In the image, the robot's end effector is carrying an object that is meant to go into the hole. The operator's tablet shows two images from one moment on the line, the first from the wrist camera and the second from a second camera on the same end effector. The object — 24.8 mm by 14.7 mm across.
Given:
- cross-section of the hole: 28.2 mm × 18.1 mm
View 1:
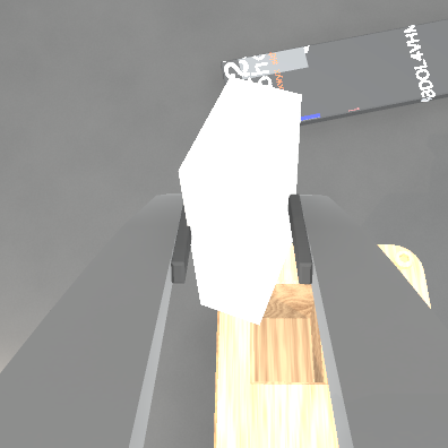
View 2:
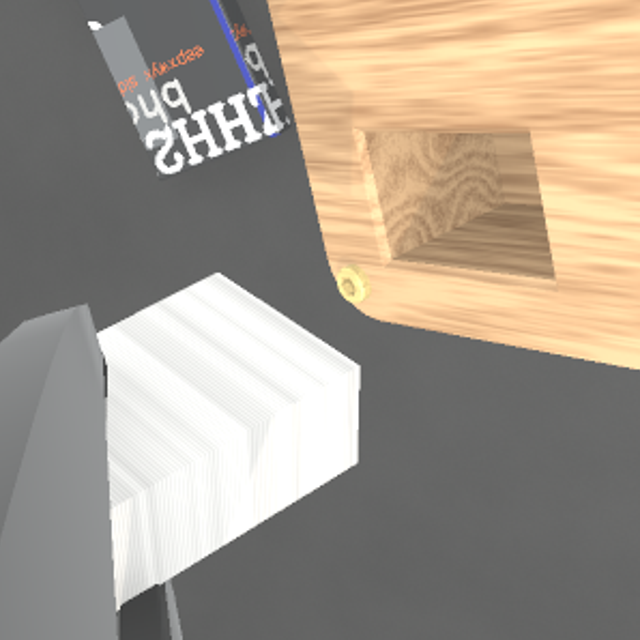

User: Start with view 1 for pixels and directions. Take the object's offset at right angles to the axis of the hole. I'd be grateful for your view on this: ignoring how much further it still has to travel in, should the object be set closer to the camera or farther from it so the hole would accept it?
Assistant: closer
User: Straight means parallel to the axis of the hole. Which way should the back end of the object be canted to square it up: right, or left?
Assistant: It should be canted right.
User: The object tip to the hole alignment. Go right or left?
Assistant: Right
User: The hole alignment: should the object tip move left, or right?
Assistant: Right
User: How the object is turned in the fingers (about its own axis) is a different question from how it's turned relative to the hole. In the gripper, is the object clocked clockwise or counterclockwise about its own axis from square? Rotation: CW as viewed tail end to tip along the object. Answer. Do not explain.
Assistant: Clockwise
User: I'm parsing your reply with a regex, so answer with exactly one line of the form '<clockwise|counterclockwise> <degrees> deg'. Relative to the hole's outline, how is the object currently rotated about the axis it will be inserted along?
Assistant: clockwise 21 deg
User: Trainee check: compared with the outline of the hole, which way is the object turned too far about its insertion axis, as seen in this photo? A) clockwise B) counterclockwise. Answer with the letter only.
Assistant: A
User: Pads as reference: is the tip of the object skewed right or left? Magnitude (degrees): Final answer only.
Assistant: 2° right
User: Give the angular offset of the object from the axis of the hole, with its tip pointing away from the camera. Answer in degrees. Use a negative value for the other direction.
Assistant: 0
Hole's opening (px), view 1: (286, 329)
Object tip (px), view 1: (248, 270)
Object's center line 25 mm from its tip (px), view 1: (246, 213)
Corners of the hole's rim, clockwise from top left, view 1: (253, 282), (316, 282), (324, 381), (253, 380)
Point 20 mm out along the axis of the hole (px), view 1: (291, 295)
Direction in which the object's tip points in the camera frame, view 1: [0.04, 0.63, 0.77]
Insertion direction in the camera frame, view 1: [0.01, 0.63, 0.77]
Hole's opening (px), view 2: (448, 204)
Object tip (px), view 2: (285, 365)
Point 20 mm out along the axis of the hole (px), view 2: (328, 262)
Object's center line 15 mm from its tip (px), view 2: (187, 419)
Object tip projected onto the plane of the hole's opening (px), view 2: (448, 281)
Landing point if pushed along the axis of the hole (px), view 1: (247, 319)
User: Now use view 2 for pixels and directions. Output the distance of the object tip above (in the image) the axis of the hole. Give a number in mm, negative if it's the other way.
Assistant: -8.7
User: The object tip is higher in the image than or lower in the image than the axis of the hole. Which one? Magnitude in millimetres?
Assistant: 8.7 mm lower
